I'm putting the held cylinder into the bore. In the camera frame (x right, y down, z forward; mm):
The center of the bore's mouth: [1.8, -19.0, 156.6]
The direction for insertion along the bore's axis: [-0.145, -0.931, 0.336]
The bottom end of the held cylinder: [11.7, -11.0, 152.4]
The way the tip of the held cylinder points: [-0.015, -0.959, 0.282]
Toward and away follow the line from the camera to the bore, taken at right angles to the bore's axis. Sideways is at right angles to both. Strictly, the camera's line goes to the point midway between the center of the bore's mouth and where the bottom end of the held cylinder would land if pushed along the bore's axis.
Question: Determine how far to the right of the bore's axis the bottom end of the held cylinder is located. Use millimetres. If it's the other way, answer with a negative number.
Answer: 8.5

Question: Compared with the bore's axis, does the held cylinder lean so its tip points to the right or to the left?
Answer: Right

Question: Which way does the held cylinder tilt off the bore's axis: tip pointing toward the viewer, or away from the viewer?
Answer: Toward
